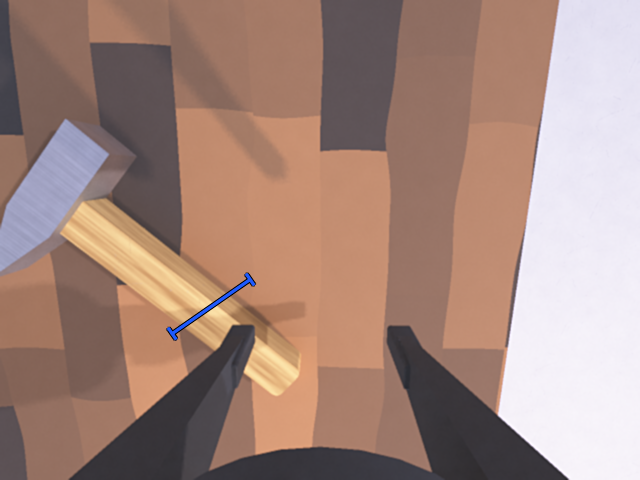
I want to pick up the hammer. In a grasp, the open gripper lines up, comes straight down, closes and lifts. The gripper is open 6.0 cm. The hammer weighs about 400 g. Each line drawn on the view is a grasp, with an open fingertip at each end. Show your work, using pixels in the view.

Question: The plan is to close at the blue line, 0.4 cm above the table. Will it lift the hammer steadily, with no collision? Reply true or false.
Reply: Open fingertips: (172, 333) and (250, 279)
Way in: clear.
The fingers overlap it by 1.4 cm from their tips.
Width at the pads: 2.4 cm
Once gripped, the pads press on it about 15° from head-on.
Weight: about 400 g
Center of mass: (76, 206), 9.0 cm horizontally from the middle of where it's gripped
That's more twist than the pads can resist.
Answer: false
